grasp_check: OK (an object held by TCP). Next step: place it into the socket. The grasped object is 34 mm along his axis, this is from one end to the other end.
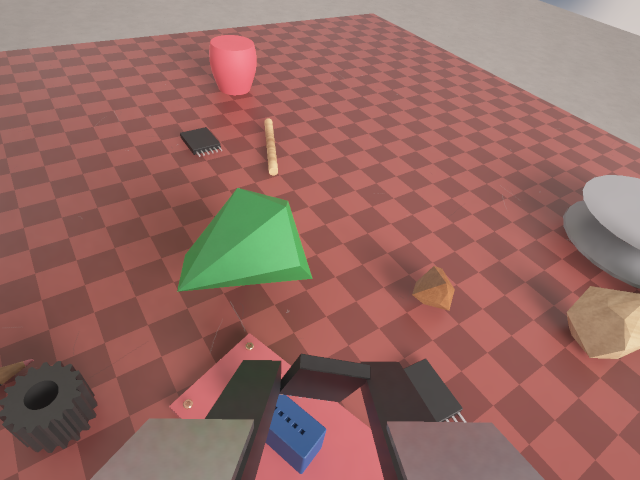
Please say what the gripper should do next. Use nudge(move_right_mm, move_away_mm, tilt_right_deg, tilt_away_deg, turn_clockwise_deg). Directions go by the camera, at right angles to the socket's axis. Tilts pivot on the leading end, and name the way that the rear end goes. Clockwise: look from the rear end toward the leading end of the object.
nudge(-6.6, -2.1, -13, 8, 37)
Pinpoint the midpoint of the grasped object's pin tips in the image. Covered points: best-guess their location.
(304, 396)
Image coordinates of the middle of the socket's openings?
(284, 416)
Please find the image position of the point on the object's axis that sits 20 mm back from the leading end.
(321, 380)
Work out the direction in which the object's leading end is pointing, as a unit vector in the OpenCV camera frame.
[-0.31, 0.56, 0.77]
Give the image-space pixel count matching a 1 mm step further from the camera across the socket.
2.7
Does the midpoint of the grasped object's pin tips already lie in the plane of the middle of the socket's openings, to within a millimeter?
No
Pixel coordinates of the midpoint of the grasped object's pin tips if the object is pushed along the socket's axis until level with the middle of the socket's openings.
(302, 412)
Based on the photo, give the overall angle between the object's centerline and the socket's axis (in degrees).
15
